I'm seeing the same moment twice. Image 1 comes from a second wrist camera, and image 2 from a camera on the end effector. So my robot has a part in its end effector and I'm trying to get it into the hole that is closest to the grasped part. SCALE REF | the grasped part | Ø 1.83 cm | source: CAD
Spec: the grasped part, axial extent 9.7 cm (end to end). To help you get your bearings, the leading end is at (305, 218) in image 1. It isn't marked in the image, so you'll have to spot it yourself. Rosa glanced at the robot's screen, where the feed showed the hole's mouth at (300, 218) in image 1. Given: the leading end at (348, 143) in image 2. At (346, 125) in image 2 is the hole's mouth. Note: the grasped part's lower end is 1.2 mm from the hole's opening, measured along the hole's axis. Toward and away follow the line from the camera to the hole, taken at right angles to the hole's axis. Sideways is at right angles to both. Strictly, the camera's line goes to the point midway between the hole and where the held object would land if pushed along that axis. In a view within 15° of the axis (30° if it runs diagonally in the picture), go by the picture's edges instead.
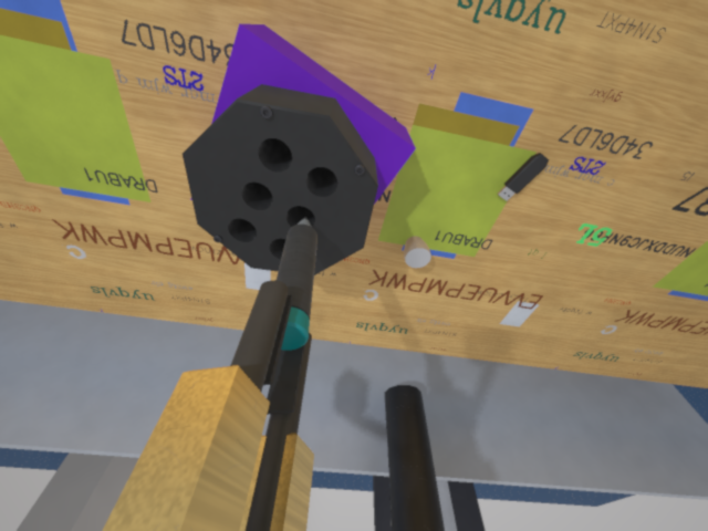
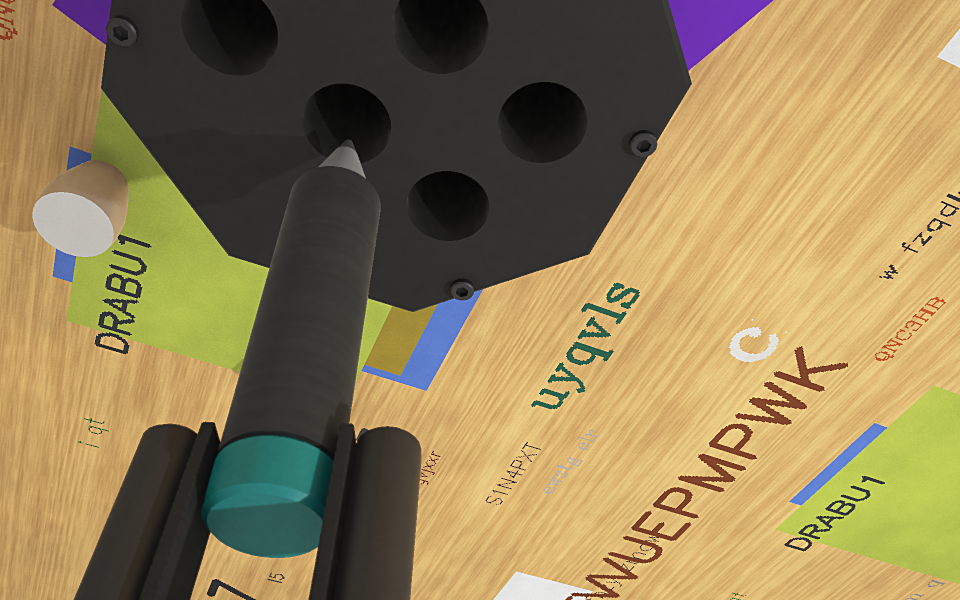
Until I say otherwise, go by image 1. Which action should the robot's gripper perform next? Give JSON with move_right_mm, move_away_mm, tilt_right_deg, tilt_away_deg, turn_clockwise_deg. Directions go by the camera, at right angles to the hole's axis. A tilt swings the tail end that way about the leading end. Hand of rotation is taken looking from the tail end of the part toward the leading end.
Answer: {"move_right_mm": -3.1, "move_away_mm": 2.2, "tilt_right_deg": -3, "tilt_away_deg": 2, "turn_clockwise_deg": 0}
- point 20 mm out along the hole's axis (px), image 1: (295, 235)
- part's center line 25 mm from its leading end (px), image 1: (302, 239)
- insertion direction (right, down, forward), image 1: [0.01, -0.64, 0.77]
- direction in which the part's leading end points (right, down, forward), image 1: [-0.05, -0.62, 0.78]
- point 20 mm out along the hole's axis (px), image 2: (333, 171)
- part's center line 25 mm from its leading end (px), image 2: (334, 211)
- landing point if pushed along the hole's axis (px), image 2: (349, 140)
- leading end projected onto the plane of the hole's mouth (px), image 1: (306, 217)

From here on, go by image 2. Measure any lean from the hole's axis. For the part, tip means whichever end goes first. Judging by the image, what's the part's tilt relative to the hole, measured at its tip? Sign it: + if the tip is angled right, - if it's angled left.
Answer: -1.5°

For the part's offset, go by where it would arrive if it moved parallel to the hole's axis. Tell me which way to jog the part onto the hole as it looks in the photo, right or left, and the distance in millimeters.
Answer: Left, 1.4 millimeters

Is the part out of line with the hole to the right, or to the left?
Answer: right
